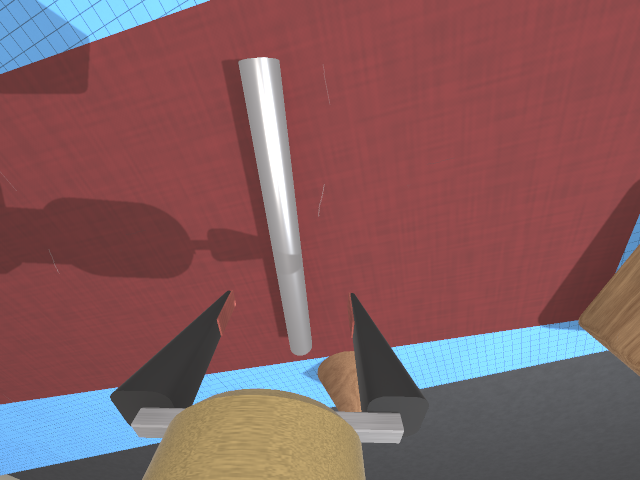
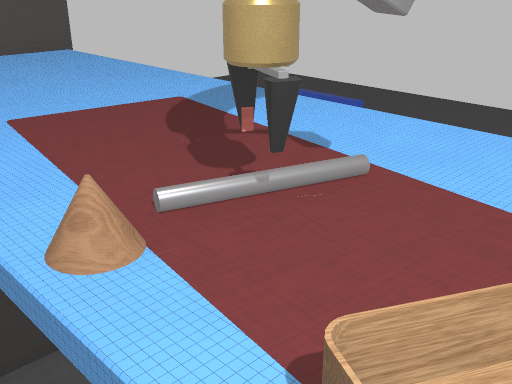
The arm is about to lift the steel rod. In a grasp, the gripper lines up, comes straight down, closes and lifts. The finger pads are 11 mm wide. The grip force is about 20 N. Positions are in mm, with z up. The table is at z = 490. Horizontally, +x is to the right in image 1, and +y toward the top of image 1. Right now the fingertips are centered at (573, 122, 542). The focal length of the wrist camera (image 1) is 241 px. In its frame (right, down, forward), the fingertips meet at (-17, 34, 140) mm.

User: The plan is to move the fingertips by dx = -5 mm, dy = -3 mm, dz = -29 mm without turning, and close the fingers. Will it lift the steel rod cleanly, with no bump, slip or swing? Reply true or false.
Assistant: false
